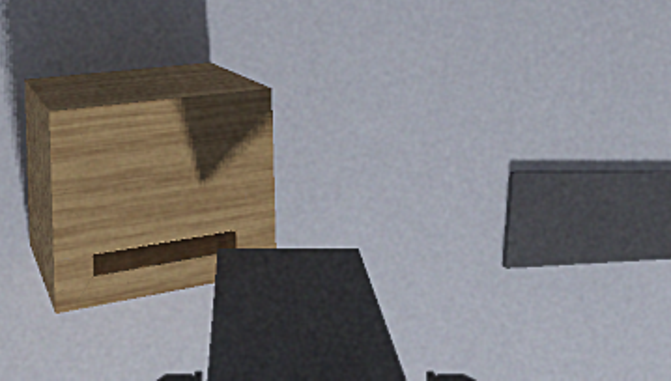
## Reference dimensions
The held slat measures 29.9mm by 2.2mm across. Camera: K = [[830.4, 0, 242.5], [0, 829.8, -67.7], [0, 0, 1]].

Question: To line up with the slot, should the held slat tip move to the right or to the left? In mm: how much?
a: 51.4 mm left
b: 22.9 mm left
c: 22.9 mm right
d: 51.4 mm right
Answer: b
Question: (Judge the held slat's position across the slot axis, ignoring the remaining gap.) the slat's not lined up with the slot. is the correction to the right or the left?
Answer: to the left
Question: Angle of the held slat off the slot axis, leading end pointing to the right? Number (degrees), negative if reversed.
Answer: 21.5
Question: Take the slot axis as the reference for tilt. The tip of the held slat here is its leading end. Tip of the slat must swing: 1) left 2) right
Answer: 1
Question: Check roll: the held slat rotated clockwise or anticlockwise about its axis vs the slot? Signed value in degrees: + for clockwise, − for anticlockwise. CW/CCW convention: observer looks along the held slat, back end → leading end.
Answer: 1.7
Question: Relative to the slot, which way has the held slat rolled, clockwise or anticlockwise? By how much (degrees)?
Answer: Clockwise, 1.7°
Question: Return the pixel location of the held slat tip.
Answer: (287, 252)
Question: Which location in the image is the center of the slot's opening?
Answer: (167, 252)
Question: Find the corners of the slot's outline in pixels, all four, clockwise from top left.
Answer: (93, 254), (236, 230), (236, 250), (93, 275)
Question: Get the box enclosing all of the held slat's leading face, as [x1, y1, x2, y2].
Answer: [217, 247, 358, 257]
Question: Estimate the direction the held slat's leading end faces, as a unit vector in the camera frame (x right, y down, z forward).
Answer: [0.00, 0.00, 1.00]
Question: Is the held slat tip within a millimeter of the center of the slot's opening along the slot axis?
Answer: No
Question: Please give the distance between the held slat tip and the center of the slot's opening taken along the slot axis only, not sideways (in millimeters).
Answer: 12.7 mm
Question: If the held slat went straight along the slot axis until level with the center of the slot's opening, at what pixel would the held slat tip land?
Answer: (264, 232)
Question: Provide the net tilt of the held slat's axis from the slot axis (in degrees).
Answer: 21.5°
